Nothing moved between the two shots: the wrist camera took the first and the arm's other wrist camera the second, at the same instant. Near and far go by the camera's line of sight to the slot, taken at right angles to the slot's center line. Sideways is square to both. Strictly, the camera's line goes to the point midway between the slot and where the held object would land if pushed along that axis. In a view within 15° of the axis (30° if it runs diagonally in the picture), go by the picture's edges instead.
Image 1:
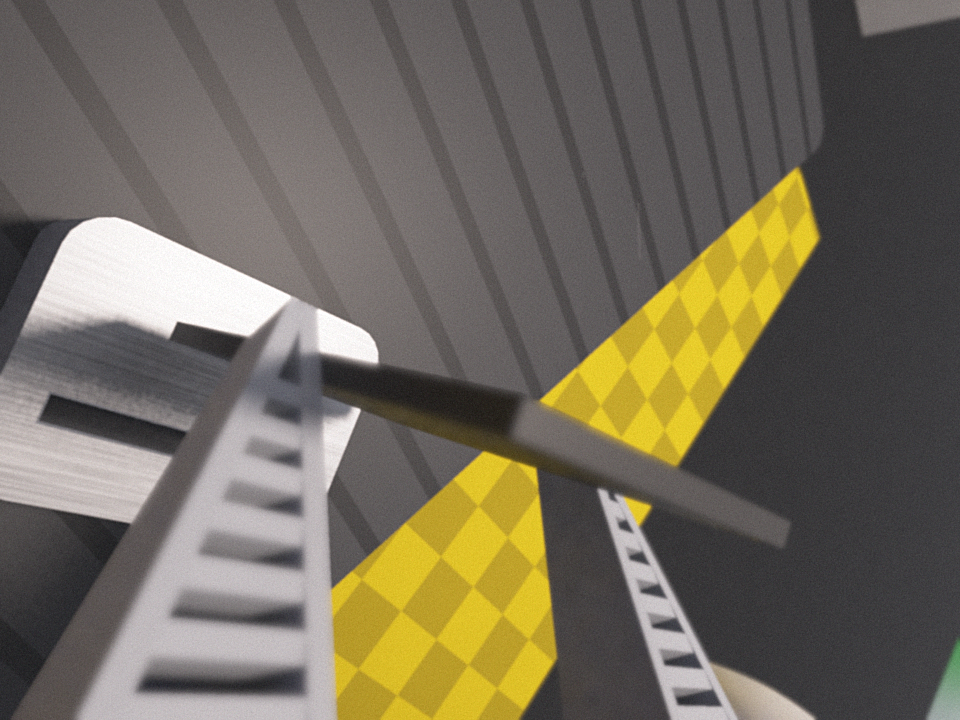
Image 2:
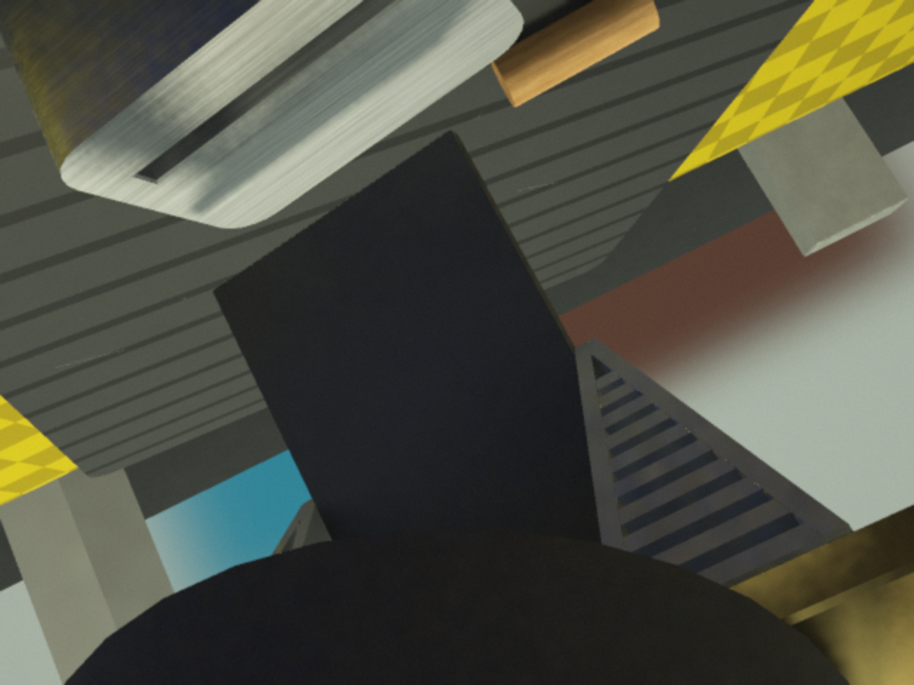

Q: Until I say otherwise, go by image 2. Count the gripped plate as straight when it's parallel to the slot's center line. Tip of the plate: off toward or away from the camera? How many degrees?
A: Toward, 3°
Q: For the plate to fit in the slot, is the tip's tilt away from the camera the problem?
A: No
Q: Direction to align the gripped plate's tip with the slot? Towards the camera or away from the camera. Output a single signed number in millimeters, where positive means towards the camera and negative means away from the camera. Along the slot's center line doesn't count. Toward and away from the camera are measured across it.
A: 20.2
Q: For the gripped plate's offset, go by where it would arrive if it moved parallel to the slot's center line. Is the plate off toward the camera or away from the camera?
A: away from the camera
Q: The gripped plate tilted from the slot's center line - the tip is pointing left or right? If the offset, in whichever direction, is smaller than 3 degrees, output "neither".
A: neither
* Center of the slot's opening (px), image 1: (192, 447)
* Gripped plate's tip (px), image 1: (301, 378)
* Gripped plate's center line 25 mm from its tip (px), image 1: (377, 400)
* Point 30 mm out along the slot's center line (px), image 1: (255, 499)
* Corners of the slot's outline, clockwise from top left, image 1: (51, 394), (310, 467), (302, 488), (38, 421)
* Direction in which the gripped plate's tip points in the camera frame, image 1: [-0.65, -0.11, 0.75]
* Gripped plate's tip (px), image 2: (330, 215)
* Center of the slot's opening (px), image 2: (274, 83)
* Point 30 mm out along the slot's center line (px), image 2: (368, 272)
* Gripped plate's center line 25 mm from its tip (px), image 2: (403, 357)
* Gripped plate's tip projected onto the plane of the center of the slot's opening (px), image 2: (297, 149)
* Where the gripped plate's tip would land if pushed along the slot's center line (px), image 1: (274, 367)
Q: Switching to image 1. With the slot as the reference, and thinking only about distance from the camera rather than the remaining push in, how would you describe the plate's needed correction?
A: Closer to the camera
